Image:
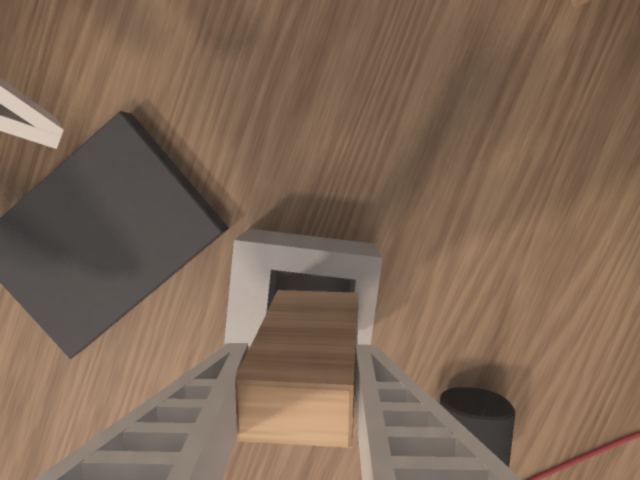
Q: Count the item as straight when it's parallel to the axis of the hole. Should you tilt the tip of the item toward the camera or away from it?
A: away

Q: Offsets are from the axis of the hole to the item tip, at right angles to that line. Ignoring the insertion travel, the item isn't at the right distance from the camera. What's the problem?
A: It's too far from the camera.

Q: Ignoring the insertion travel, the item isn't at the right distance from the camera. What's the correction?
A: Bring it closer to the camera.

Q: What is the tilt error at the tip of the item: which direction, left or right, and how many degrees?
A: Right, 3°

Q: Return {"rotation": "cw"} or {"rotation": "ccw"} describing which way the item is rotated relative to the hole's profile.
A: {"rotation": "ccw"}

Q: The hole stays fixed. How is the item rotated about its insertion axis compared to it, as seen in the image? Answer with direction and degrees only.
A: counterclockwise 6 degrees

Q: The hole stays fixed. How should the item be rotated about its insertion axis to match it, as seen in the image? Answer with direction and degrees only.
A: clockwise 6 degrees

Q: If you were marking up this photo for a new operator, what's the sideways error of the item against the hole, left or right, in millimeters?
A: Right, 2.9 mm

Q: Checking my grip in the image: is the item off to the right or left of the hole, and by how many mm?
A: Right, 2.9 mm

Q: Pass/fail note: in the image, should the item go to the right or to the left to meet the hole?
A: To the left
